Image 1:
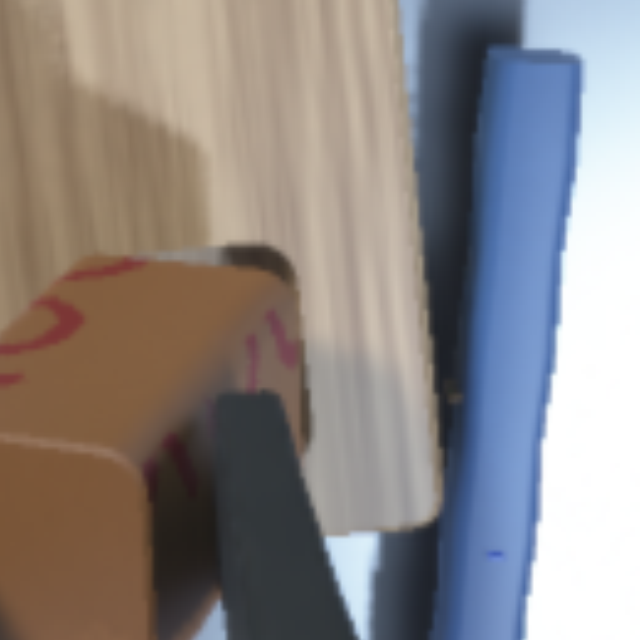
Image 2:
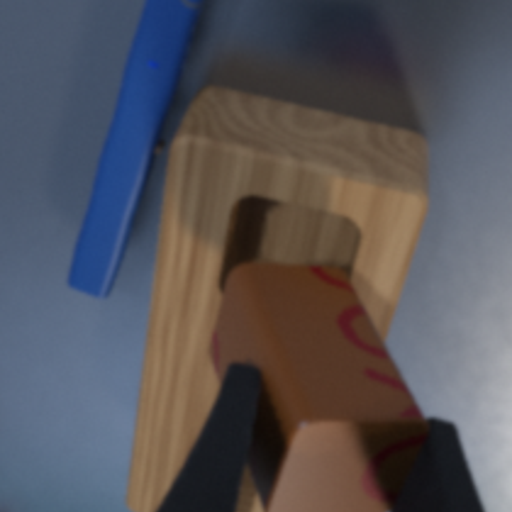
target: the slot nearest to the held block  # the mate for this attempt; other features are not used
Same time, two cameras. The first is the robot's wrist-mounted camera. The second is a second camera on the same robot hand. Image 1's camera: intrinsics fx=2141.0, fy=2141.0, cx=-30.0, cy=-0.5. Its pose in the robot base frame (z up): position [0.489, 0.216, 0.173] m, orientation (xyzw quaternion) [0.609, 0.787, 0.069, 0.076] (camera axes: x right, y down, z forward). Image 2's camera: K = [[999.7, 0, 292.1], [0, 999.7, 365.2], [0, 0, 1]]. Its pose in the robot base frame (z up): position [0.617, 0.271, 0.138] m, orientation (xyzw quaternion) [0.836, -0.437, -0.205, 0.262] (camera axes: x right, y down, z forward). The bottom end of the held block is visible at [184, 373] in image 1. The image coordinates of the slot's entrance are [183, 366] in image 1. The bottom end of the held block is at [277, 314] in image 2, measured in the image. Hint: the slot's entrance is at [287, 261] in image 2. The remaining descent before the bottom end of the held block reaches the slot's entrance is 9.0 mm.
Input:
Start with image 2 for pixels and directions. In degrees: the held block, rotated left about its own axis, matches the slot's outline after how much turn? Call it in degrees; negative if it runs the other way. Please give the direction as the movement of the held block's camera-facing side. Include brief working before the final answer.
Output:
Across its tip, its midline runs from [217, 313] to [334, 316]
Matched to the slot, that would run from [216, 316] to [335, 313]
So it's rolled about 4° right
=> 4

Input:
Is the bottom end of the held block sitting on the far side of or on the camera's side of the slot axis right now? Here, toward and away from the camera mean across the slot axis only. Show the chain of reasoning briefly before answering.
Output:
Image 2: tip at [277, 314], slot at [287, 261]
Image 1: tip at [184, 373], slot at [183, 366]
Let g be the gap along the axis, d the offset away from image 2's camera, and s the offset to the right in image 2
s ≈ 0.1 mm
In image 2 it looks 7.5 mm out along the axis: 0.55 g + 0.84 d = 7.5
In image 1 it looks 0.4 mm out along the axis: 0.37 g - 0.93 d - 0.04 s = 0.4
Solving: g = 8.9 mm, d = 3.1 mm
=> Far side

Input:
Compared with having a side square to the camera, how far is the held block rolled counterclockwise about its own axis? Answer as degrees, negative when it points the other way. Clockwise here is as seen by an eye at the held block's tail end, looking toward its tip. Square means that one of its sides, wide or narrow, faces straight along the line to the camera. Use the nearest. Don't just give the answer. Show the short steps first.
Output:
Across its tip, its midline runs from [217, 313] to [334, 316]
Square to the camera, that would run from [219, 340] to [334, 289]
So it's rolled about 33° clockwise
=> -33
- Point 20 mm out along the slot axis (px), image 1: [201, 476]
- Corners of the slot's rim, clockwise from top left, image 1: [47, 264], [293, 237], [317, 467], [76, 492]
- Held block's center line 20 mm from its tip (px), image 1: [79, 495]
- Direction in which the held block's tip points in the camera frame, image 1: [0.42, -0.24, 0.87]
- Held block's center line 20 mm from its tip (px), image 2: [320, 413]
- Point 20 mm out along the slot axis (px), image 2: [269, 345]
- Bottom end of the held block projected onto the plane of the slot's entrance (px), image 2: [284, 279]
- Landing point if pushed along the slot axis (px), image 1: [177, 329]
